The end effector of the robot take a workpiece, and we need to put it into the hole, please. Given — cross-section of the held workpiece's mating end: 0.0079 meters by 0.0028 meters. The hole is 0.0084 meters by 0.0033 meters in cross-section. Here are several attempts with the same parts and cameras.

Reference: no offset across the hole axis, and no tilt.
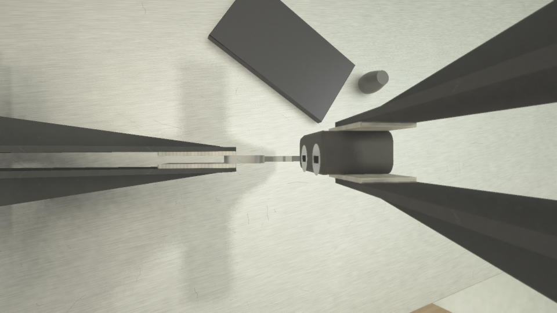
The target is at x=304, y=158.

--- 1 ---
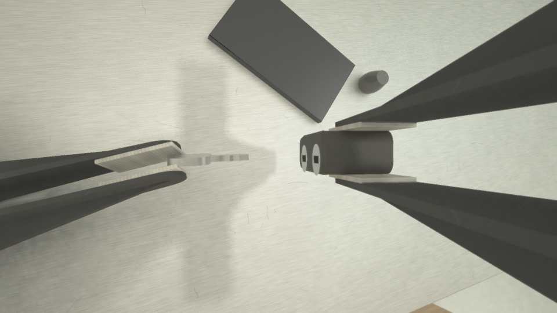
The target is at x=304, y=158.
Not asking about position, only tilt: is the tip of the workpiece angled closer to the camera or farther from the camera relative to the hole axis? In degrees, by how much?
0 degrees
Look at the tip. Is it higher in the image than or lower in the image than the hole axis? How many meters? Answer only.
0.0011 m higher
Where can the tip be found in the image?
x=248, y=156
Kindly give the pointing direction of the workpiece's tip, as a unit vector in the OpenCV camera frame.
[0.99, -0.05, 0.13]

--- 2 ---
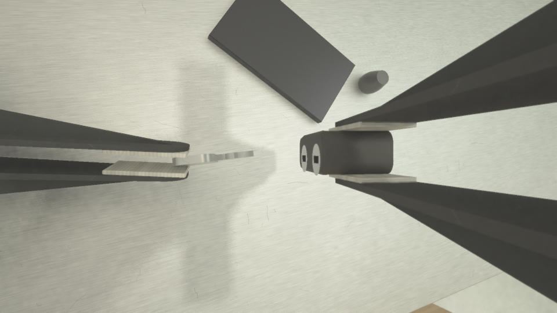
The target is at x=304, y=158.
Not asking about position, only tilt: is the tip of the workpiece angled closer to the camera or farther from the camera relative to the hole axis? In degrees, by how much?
6 degrees closer
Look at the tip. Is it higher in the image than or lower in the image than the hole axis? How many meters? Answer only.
0.0028 m higher
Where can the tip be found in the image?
x=253, y=153
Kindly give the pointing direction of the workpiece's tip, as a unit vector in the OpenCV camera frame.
[0.99, -0.12, 0.02]

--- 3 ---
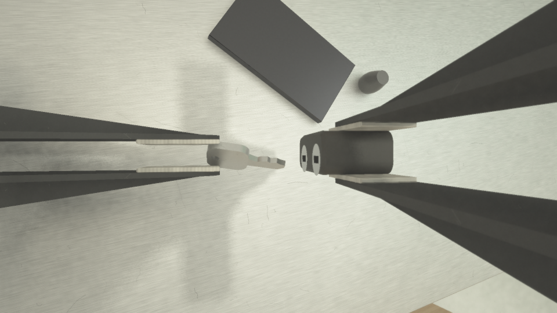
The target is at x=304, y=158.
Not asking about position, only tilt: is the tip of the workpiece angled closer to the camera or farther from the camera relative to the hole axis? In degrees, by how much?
1 degree farther
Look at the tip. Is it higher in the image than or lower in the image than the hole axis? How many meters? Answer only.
0.0028 m lower
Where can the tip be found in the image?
x=284, y=164
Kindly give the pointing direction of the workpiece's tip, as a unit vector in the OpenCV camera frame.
[0.98, 0.14, 0.14]

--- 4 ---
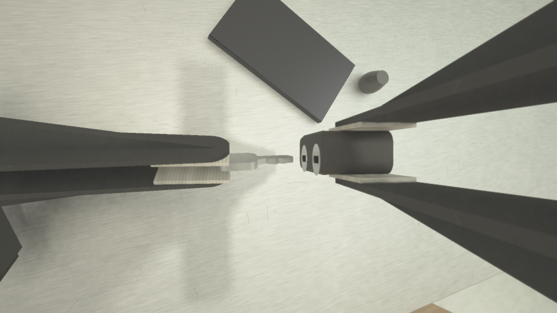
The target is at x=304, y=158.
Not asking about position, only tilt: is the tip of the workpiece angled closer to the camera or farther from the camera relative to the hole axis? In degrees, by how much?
0 degrees
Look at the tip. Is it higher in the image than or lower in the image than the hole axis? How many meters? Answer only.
0.0002 m lower
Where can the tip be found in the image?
x=292, y=159
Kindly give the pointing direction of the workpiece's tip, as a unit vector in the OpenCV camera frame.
[0.99, -0.04, 0.13]

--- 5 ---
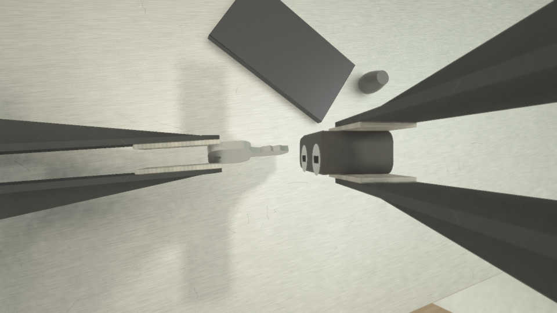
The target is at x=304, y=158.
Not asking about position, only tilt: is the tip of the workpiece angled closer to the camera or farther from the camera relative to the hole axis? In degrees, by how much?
5 degrees farther
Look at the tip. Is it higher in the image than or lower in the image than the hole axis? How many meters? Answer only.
0.0048 m higher
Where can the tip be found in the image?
x=287, y=149
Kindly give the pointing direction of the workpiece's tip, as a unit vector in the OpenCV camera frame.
[0.97, -0.07, 0.21]

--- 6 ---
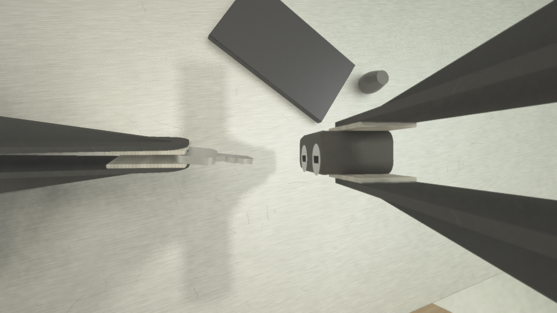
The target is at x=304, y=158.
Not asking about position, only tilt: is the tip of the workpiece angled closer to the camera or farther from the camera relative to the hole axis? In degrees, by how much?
0 degrees
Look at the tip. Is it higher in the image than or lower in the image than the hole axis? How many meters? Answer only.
0.0010 m lower
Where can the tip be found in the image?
x=252, y=161
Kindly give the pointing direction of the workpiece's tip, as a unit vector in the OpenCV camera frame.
[0.99, 0.10, 0.13]

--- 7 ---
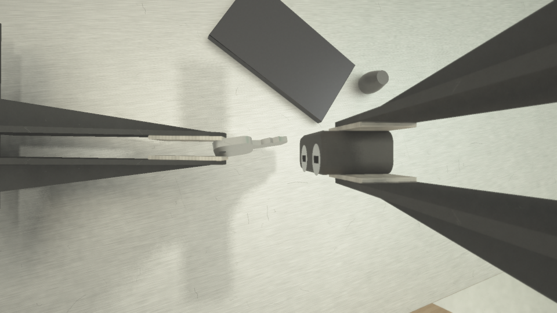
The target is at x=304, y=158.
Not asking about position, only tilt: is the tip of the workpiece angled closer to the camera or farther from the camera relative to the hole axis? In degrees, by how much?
0 degrees
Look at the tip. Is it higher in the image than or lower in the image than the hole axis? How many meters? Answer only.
0.0100 m higher
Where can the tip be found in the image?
x=286, y=139
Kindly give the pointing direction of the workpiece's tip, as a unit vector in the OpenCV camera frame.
[0.98, -0.15, 0.12]
